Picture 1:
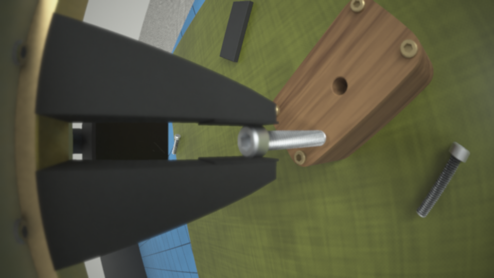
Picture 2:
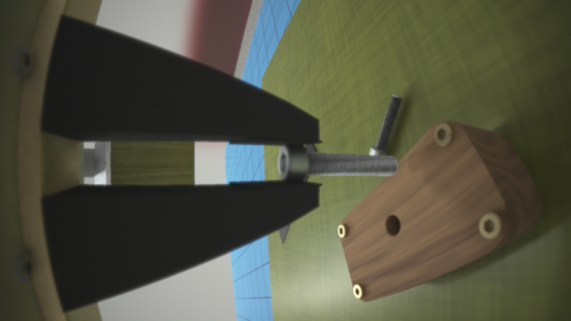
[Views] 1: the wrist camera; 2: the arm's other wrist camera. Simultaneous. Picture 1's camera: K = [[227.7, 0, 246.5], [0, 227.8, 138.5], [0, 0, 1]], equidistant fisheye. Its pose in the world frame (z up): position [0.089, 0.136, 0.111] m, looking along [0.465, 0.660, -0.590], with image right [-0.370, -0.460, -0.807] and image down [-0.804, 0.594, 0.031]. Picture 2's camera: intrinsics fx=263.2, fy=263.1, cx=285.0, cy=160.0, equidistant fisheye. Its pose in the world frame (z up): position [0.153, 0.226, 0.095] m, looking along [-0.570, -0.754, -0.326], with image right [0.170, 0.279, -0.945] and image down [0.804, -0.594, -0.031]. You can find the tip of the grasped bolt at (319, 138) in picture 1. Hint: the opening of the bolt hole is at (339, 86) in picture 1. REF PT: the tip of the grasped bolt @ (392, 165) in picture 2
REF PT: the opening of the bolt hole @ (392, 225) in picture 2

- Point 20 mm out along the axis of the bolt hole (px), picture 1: (307, 77)
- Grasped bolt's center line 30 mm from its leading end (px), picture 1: (258, 141)
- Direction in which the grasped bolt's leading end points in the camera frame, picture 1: [0.81, -0.03, 0.59]
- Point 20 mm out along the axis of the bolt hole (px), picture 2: (343, 231)
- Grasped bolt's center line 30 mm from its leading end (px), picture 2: (300, 163)
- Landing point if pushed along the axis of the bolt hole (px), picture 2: (407, 166)
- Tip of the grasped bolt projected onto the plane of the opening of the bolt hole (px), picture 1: (329, 137)
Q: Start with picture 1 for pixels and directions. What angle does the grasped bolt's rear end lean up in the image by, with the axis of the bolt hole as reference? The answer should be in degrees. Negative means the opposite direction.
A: 0
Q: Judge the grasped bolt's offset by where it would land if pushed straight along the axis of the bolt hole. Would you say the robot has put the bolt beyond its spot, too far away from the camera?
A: Yes
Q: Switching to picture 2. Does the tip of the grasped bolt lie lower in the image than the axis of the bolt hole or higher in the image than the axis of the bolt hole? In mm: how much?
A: Higher, 19.0 mm
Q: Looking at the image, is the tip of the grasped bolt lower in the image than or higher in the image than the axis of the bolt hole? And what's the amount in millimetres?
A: Higher, 19.0 mm
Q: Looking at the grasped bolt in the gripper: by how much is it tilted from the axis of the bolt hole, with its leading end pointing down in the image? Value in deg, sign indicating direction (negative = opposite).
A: 0
